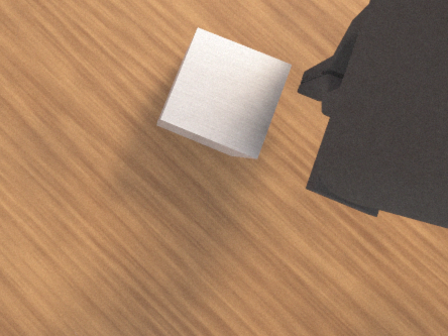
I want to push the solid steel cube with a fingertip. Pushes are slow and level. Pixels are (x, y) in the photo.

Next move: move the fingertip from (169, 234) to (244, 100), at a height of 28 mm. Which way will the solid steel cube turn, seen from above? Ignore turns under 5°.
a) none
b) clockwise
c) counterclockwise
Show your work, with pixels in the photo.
In the photo, it goes mostly up.
The center of mass is at (216, 98).
The push's line passes right of the center of mass.
Pushing up, right of the center of mass, turns it counterclockwise.
Answer: c
